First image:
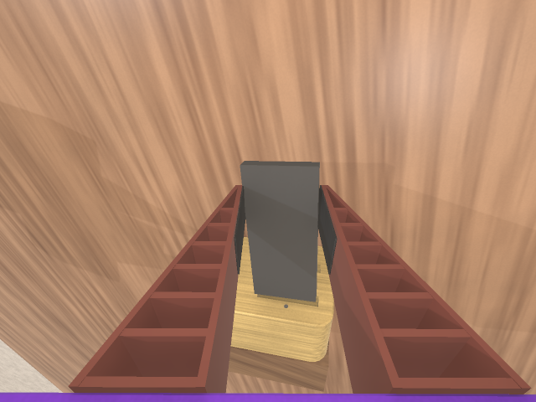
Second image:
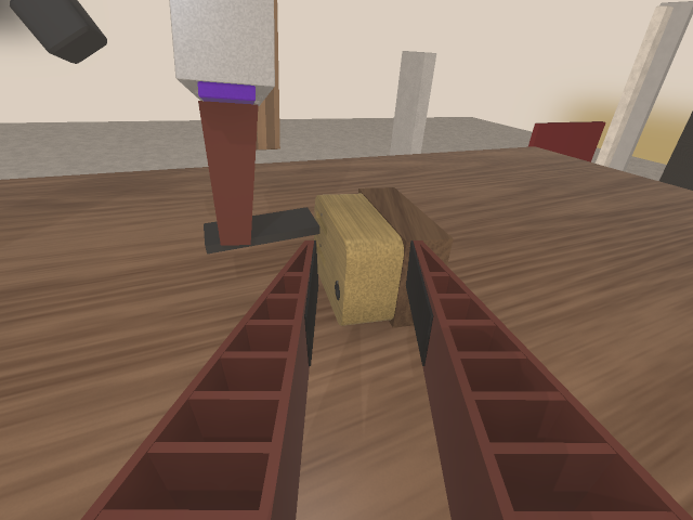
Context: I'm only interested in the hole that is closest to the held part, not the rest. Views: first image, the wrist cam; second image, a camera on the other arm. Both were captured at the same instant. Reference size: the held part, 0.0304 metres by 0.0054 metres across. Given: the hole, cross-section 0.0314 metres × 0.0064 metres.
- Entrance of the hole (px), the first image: (287, 296)
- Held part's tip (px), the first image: (285, 294)
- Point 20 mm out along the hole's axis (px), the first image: (288, 269)
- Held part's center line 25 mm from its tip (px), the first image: (283, 253)
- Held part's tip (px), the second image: (313, 219)
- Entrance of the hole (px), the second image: (321, 223)
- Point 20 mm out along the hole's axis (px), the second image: (291, 224)
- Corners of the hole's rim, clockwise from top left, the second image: (316, 209), (327, 228), (326, 237), (316, 218)
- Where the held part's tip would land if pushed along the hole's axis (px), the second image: (321, 219)
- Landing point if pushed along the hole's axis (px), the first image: (285, 301)
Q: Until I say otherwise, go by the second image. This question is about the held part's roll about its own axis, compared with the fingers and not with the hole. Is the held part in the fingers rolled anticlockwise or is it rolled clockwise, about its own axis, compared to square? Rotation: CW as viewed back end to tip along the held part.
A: Clockwise
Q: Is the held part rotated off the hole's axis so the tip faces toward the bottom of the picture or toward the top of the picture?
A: Up
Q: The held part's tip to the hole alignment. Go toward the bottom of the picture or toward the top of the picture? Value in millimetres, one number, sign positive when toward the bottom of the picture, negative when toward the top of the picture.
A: 2
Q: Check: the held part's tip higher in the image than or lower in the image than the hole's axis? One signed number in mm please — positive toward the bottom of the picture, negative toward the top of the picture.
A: -2
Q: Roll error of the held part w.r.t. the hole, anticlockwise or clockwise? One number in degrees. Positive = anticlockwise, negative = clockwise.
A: -1.6
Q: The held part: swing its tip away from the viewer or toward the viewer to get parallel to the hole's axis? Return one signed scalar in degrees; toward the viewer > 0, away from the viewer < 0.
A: 1.2
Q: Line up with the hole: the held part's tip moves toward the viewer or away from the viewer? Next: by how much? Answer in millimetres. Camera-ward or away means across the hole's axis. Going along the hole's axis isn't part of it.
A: 2 mm away
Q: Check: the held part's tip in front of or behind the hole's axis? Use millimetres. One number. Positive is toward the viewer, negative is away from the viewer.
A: 2
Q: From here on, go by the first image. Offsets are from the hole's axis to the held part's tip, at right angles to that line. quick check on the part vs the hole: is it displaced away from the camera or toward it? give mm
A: toward the camera, 3 mm
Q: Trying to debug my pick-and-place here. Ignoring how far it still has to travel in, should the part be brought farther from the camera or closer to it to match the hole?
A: Farther
